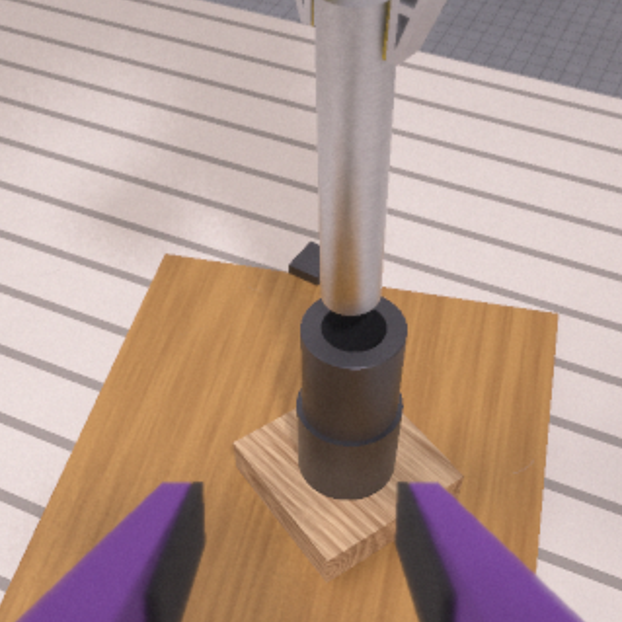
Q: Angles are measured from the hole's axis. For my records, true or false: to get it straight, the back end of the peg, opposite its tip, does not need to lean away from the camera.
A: False
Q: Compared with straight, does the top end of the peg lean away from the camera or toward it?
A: toward
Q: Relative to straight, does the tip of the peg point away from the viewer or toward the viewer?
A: away
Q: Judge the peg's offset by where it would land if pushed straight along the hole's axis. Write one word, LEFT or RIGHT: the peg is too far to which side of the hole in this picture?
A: LEFT
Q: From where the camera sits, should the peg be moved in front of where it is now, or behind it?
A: in front
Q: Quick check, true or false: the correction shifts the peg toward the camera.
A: True
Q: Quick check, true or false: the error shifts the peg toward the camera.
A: False
